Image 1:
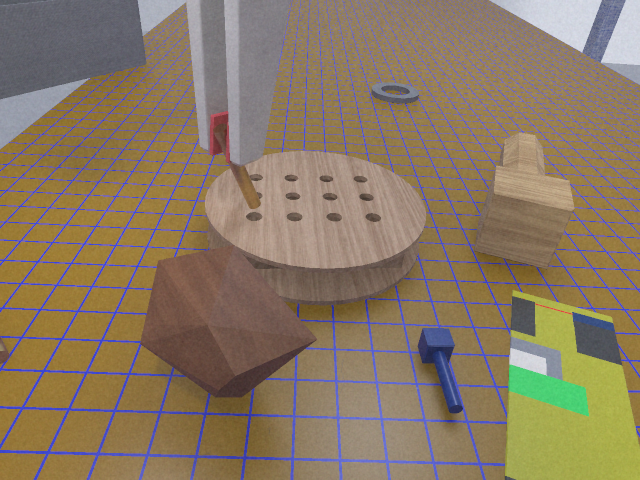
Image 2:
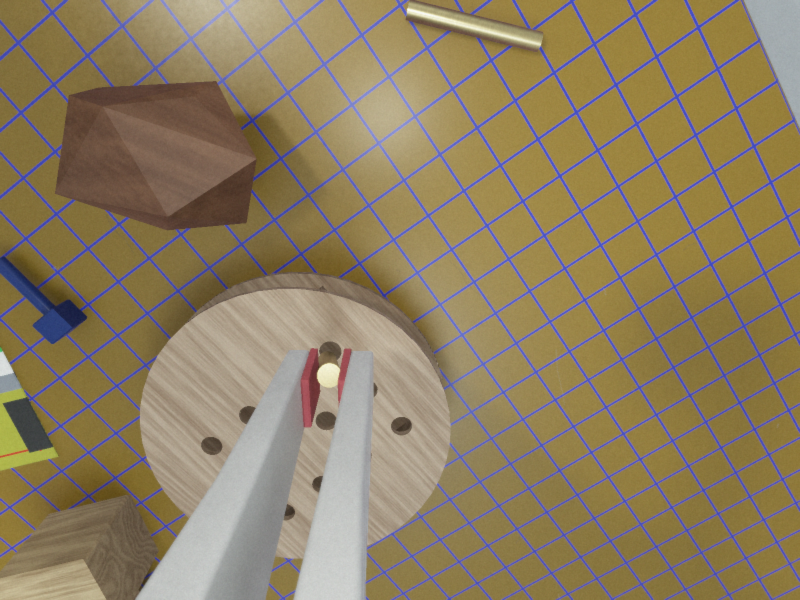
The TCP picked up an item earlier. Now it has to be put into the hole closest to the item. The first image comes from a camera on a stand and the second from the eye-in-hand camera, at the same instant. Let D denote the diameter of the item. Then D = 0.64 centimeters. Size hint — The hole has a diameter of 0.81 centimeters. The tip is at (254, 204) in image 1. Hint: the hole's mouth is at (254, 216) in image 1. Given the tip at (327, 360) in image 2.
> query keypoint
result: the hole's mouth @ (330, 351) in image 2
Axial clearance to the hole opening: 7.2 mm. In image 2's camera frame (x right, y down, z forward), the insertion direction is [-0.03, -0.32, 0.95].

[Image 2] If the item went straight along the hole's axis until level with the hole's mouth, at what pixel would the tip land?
(329, 351)
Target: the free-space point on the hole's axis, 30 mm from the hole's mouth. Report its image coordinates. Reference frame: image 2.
(321, 391)
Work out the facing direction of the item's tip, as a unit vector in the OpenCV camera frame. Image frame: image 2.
[-0.14, 0.02, 0.99]
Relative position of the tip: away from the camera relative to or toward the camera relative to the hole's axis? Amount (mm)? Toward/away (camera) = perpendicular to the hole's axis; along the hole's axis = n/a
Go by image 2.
0 mm
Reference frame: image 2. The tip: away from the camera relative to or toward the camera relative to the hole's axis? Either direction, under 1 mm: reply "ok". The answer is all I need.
ok
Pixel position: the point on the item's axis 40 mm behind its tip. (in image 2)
(329, 373)
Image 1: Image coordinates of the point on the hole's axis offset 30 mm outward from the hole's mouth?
(253, 162)
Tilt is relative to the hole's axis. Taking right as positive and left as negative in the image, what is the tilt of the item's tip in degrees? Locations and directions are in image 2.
-2°
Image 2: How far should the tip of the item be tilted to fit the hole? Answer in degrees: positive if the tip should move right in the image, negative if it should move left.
+2°
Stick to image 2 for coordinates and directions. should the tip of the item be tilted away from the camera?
no
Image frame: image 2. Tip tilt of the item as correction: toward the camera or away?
As correction, the tip should be tilted 21° toward the camera.
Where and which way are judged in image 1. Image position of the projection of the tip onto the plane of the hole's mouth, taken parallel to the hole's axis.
(254, 216)
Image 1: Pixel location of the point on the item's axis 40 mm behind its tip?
(224, 138)
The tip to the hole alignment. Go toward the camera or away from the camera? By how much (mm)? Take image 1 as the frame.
0 mm
